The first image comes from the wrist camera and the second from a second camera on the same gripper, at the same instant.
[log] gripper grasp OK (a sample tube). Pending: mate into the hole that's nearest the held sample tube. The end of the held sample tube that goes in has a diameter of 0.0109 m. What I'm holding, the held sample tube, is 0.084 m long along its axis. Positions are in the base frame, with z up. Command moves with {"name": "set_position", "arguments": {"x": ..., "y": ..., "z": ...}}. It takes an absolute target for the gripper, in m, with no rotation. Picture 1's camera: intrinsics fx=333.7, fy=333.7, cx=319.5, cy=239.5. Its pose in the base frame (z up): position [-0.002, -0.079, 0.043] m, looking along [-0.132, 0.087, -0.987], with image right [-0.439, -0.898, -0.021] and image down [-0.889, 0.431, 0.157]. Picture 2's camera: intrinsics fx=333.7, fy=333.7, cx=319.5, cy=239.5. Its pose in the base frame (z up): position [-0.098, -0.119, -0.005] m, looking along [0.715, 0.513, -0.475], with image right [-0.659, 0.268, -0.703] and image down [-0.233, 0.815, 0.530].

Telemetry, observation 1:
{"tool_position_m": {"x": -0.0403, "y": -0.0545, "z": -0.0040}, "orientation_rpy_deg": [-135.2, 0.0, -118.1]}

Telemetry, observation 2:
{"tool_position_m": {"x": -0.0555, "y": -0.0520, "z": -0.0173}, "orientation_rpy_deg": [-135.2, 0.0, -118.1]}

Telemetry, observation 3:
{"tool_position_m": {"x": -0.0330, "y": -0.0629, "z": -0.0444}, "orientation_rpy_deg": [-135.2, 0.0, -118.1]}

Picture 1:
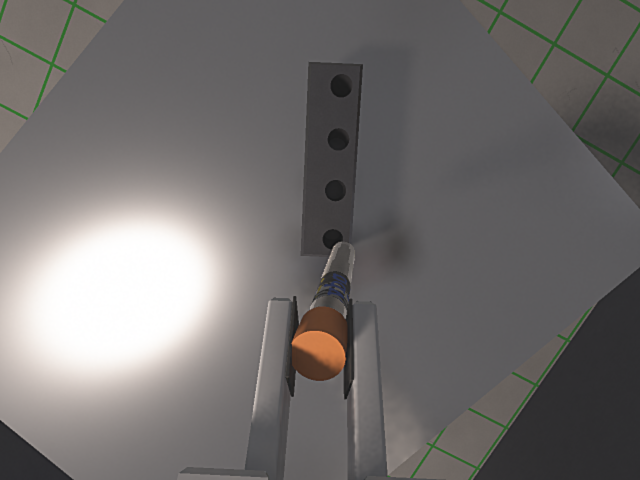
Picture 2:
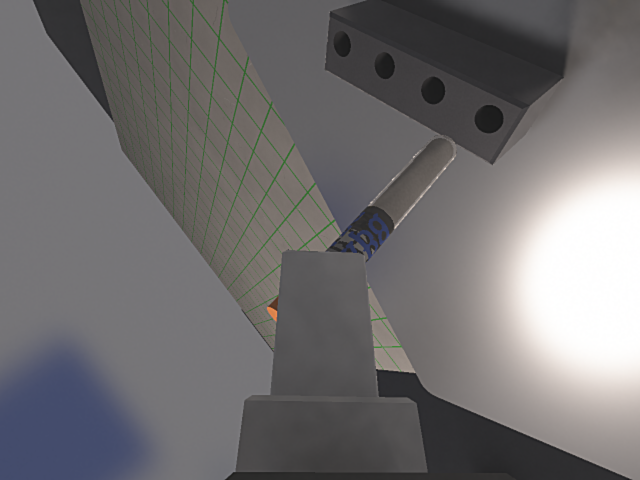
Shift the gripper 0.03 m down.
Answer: {"name": "set_position", "arguments": {"x": -0.0330, "y": -0.0629, "z": -0.0744}}
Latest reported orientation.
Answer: [-135.2, 0.0, -118.1]
